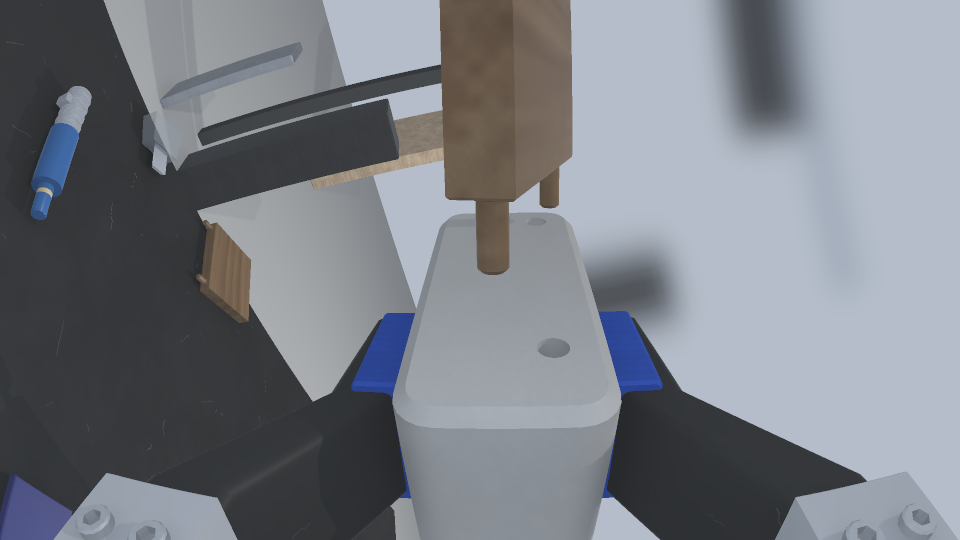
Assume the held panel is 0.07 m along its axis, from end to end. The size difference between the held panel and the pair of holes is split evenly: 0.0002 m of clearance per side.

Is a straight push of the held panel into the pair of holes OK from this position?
No. Tilt the held panel's tail end 9.6 degrees nearer to the camera, pivoting on its leading end. Twist it 14.0 degrees anticlockwise, as seen from its tail end. Move the held panel 3 mm to the right and 1 mm nearer to the camera. Then push it straight in.

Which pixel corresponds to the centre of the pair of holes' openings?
(542, 270)

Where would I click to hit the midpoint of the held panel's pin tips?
(528, 231)

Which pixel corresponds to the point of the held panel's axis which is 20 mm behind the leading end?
(527, 114)

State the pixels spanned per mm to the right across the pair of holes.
5.7

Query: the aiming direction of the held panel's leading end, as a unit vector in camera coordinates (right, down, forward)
[0.02, 0.95, 0.31]

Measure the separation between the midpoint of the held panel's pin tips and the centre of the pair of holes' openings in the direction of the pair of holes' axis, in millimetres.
7

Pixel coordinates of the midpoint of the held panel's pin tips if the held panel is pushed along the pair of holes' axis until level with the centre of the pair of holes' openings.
(527, 266)

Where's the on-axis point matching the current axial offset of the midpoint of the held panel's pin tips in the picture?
(543, 234)
